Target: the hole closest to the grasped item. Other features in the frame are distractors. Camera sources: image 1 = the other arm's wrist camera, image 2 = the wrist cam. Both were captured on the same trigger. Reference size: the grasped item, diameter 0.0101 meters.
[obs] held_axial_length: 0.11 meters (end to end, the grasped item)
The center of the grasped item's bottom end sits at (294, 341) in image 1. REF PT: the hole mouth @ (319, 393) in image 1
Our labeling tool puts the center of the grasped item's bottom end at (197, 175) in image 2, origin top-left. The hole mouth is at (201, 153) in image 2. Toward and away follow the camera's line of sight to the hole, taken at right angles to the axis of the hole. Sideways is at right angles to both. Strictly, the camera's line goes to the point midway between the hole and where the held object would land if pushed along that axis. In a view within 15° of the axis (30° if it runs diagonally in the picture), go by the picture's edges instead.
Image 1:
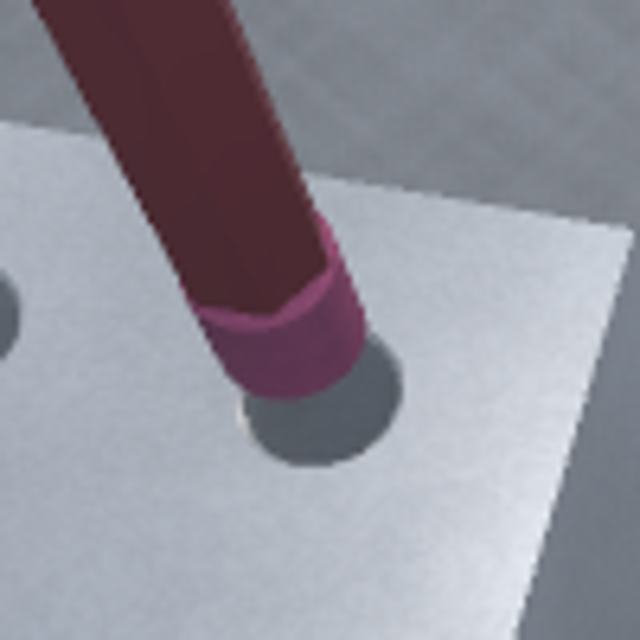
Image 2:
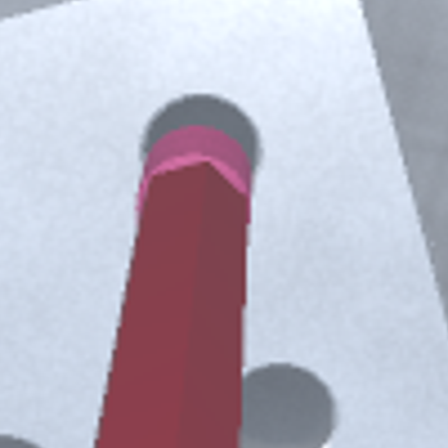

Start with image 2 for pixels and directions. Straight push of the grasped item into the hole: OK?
Yes. It's lined up and straight, so guide it straight in.
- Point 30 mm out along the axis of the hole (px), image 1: (203, 142)
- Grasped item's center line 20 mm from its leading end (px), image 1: (215, 170)
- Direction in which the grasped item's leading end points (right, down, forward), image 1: [0.01, 0.44, 0.90]
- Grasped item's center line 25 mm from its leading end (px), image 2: (186, 270)
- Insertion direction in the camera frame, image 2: [-0.02, -0.24, 0.97]
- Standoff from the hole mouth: 7.1 mm
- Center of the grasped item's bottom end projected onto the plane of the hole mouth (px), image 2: (200, 153)
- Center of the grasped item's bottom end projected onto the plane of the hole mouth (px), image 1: (318, 392)
